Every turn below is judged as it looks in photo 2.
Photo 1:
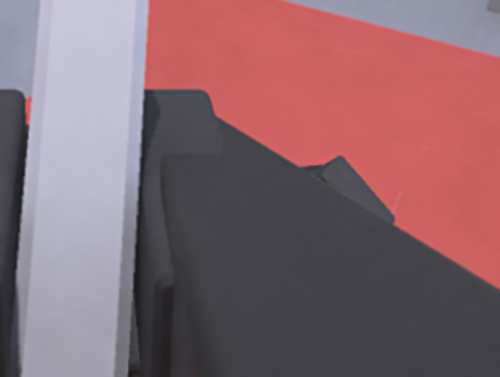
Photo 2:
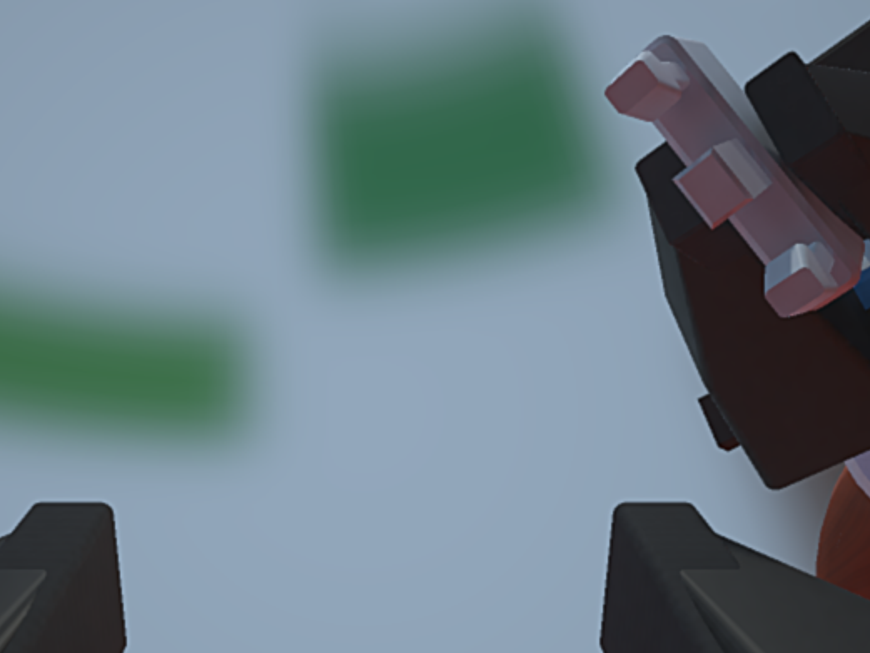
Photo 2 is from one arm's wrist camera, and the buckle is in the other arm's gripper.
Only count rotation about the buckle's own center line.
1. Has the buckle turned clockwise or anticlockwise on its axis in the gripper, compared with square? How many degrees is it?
4° anticlockwise
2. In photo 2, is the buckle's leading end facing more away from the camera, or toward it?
toward
